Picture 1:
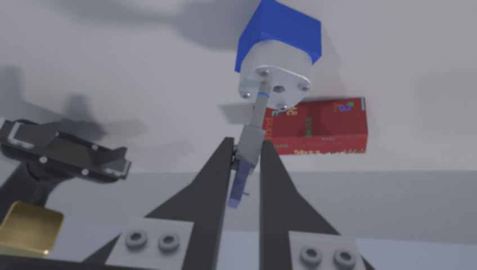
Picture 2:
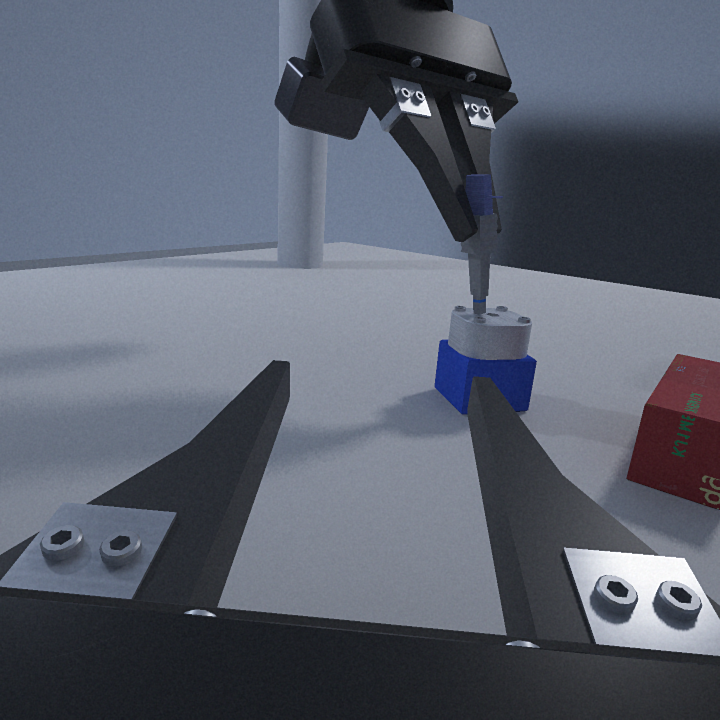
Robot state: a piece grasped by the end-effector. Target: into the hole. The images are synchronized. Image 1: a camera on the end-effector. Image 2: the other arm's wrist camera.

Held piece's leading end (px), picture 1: (265, 86)
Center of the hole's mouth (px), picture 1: (278, 89)
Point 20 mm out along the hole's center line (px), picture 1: (276, 124)
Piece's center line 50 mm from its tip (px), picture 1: (239, 180)
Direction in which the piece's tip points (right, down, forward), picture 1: [0.25, -0.83, 0.49]
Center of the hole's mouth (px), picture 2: (492, 314)
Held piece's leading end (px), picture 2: (479, 312)
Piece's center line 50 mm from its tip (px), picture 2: (478, 199)
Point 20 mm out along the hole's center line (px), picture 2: (498, 271)
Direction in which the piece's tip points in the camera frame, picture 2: [0.09, 0.93, 0.36]
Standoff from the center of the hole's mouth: 1.0 mm
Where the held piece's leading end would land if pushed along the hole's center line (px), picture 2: (479, 314)
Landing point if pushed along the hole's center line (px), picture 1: (265, 85)
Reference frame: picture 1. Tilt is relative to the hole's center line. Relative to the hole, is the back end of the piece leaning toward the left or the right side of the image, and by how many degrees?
Toward the left side, 8 degrees
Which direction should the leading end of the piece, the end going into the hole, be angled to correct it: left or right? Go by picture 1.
left
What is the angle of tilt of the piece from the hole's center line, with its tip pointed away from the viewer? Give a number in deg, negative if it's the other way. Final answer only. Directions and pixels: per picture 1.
4
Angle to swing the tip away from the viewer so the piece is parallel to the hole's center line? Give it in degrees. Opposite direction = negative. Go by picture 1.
-4
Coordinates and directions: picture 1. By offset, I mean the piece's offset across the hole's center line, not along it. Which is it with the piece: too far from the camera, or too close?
Too close to the camera, 2.7 mm.
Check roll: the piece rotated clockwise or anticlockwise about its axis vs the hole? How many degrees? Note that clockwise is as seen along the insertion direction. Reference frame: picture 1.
Anticlockwise, 14°
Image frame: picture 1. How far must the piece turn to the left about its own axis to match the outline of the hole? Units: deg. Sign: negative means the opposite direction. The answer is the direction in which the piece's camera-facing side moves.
-14
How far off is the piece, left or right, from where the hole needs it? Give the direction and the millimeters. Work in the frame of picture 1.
6.5 mm left
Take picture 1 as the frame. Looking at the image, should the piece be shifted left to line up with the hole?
No
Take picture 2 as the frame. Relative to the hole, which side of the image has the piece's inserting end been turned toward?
Right
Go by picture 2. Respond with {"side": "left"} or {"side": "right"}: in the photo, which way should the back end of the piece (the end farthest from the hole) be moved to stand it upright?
{"side": "right"}
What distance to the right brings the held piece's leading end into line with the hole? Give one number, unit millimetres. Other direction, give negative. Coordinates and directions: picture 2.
6.0
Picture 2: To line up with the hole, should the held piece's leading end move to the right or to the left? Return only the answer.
Right
